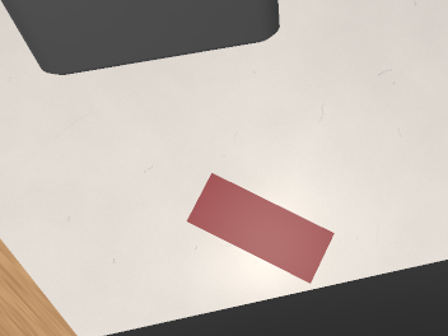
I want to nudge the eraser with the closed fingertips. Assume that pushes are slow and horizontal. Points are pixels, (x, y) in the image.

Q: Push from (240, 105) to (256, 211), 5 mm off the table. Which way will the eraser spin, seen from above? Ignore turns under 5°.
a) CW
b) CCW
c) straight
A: b
